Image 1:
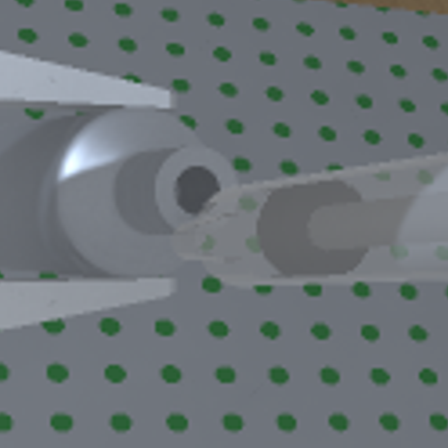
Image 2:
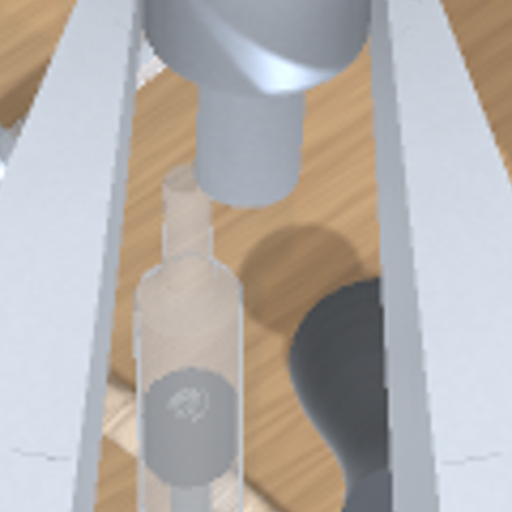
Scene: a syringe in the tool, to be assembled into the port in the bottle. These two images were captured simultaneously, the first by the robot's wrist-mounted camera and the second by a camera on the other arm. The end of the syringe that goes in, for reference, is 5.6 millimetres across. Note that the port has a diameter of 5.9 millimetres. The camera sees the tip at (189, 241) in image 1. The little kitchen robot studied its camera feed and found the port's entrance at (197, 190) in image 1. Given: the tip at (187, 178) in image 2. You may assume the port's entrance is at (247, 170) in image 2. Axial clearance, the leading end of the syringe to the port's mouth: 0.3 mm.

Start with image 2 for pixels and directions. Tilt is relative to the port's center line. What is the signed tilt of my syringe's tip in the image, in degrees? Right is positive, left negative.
-3°
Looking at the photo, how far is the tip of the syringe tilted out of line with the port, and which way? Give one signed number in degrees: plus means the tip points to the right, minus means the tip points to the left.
-3°
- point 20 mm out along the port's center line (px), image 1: (270, 187)
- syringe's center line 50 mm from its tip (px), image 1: (395, 221)
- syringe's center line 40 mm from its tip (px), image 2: (190, 474)
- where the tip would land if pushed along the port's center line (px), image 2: (187, 176)
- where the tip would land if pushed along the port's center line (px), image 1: (188, 241)
